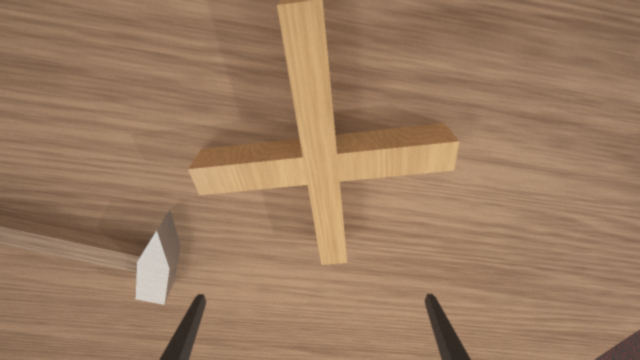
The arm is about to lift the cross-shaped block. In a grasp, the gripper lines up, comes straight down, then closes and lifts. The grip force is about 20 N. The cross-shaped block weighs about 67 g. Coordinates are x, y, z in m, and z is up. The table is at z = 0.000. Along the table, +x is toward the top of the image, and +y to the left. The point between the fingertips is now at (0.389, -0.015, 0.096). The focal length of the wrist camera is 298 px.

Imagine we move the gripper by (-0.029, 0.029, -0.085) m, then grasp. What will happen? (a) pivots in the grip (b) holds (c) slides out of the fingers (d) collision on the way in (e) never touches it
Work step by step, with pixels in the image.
Open fingertips: (211, 203) and (331, 203)
Their height above the table: 0.011 m
Way in: a finger hits the cross-shaped block at (332, 212).
Answer: d
